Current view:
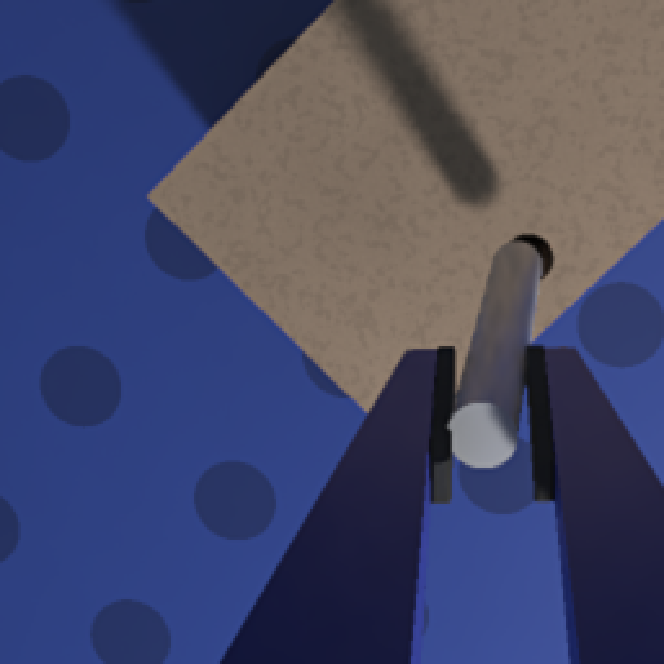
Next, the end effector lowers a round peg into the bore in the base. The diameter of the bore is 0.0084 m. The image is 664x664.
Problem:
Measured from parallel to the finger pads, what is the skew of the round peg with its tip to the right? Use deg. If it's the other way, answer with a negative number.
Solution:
5

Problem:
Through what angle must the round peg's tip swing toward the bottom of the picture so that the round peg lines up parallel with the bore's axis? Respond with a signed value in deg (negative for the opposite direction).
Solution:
4

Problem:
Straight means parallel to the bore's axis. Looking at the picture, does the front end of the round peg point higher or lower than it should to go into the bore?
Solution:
higher

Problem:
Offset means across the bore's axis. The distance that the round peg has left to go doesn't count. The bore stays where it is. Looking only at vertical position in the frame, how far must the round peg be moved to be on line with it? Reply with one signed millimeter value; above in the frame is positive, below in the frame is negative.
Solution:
-0.7 mm

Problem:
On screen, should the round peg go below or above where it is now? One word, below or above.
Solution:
below

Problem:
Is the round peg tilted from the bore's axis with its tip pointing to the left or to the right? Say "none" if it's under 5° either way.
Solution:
none

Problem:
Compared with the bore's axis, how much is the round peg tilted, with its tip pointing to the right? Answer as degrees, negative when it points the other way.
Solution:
-1
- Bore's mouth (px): (528, 258)
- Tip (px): (516, 265)
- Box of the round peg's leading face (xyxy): [492, 241, 541, 289]
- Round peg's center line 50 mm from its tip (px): (493, 380)
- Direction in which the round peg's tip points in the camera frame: [0.07, -0.24, 0.97]

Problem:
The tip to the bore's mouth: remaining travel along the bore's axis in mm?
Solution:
Hard to tell when looking along the axis: roughly 0 to 24 mm. A look from the side would help.
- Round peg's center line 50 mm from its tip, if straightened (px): (485, 352)
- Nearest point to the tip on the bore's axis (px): (524, 269)
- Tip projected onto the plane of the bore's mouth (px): (521, 254)
